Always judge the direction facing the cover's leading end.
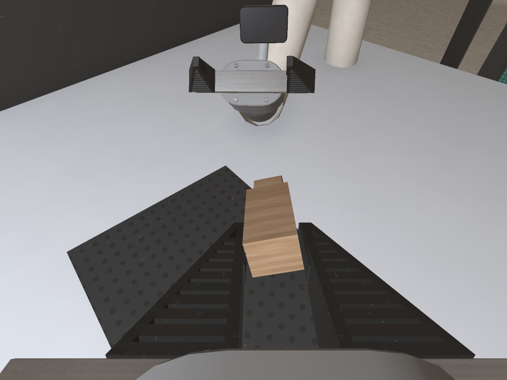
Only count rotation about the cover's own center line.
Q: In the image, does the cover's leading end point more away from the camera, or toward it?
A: Away
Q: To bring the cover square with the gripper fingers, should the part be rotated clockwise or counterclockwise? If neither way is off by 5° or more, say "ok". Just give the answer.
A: Counterclockwise
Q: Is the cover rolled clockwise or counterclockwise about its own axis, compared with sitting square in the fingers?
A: Clockwise
